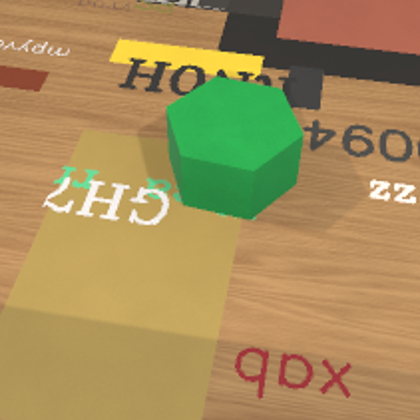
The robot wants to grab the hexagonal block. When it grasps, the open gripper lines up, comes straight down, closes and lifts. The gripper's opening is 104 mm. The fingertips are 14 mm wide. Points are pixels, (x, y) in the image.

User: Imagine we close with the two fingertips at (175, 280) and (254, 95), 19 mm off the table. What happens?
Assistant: It's held firmly, and lifts cleanly.
